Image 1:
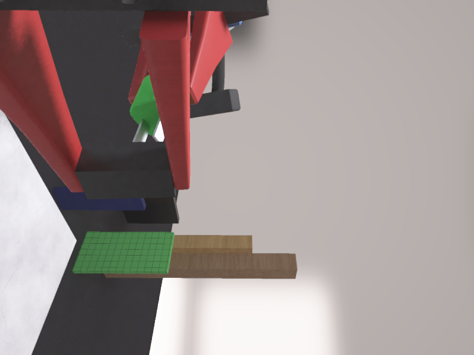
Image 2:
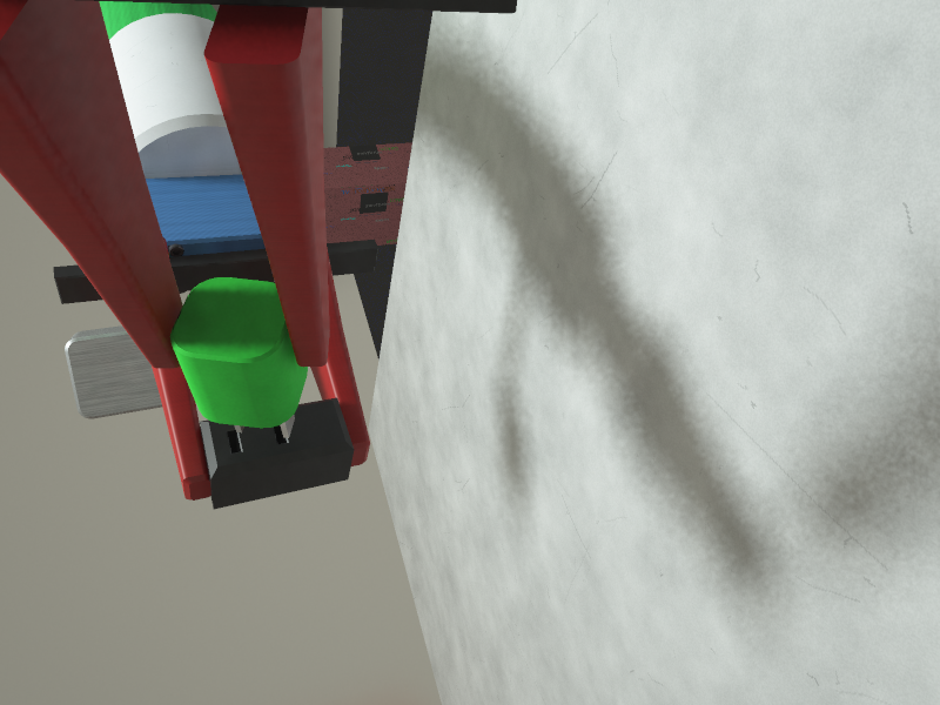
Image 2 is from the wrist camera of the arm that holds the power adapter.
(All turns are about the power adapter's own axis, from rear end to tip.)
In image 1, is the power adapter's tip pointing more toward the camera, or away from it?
toward

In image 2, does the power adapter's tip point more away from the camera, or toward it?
away

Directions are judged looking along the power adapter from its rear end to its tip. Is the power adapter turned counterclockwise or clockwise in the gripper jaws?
clockwise
